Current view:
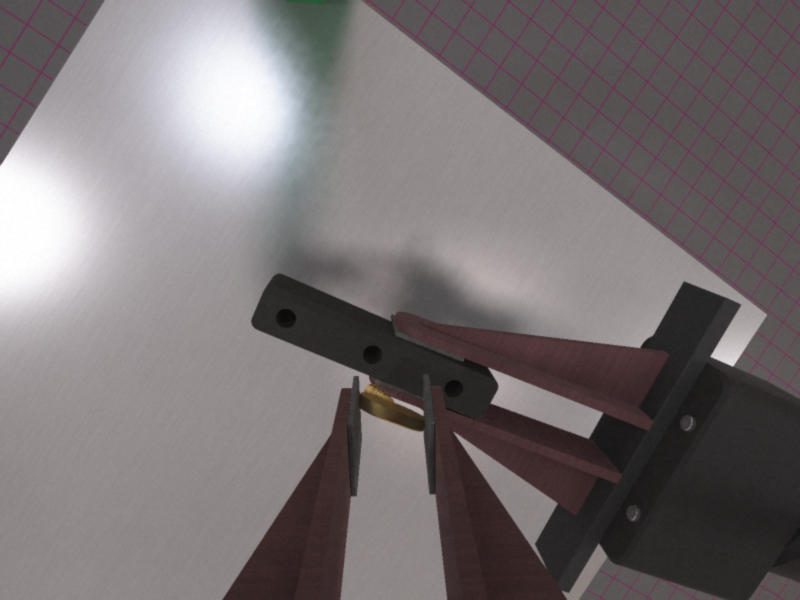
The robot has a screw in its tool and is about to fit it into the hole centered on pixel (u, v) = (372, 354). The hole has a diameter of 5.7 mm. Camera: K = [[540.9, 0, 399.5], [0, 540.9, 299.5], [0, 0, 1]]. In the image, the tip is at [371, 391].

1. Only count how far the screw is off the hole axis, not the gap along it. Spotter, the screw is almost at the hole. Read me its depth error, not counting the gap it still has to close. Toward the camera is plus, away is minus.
-9.7 mm
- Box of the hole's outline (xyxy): [362, 345, 382, 363]
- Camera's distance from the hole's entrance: 15.6 cm

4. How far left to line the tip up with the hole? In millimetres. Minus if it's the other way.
-1.0

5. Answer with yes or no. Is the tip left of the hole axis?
Yes
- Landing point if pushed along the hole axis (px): [371, 386]
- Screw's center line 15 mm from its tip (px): [384, 405]
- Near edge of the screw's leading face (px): [370, 383]

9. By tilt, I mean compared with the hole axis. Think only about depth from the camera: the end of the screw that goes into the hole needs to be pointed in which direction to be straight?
Toward the camera

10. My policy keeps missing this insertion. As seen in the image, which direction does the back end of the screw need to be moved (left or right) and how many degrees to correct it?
Left, 12 degrees

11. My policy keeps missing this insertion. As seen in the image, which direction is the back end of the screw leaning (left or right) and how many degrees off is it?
Right, 12 degrees
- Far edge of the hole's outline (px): [373, 363]
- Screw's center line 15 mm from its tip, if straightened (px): [373, 416]
